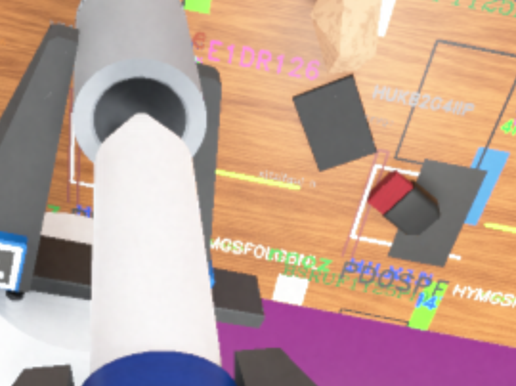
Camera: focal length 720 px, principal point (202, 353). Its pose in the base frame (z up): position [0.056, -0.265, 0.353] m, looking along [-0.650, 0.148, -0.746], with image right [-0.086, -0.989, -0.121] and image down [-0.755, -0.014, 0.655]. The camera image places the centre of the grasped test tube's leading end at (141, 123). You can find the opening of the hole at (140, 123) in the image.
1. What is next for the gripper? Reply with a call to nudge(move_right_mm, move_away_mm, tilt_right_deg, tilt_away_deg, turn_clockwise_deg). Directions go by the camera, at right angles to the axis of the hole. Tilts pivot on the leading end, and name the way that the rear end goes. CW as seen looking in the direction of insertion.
nudge(-0.2, 0.0, 1, 1, 0)

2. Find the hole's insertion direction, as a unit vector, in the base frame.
[0.14, 0.21, -0.97]

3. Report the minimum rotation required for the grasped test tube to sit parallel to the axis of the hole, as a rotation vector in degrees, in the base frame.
[1, -1, 0]

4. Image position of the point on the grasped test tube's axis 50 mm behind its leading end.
(151, 286)

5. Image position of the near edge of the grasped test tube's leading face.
(140, 113)

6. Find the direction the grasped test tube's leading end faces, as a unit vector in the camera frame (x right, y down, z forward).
[-0.09, -0.73, 0.68]

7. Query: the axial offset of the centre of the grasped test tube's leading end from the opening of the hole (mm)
0.2 mm

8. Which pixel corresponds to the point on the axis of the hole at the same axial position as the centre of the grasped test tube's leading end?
(140, 123)

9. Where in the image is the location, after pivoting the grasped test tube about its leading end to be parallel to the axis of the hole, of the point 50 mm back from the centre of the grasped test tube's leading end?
(156, 289)
